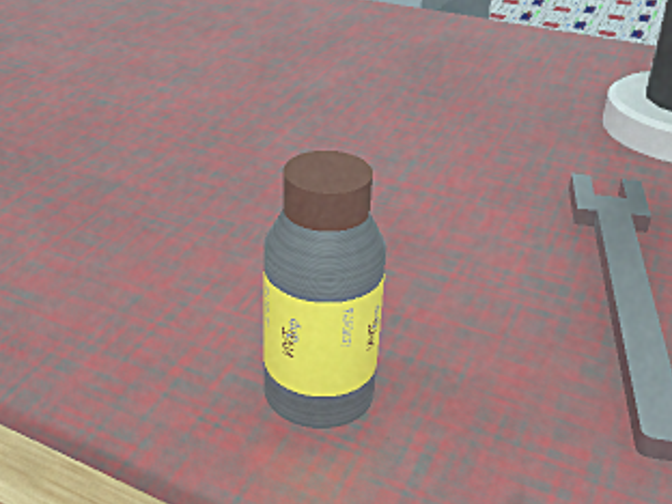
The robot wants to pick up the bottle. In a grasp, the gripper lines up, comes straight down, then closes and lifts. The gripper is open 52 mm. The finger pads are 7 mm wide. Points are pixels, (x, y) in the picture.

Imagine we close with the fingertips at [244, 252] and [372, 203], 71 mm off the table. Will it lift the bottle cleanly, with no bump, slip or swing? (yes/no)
yes
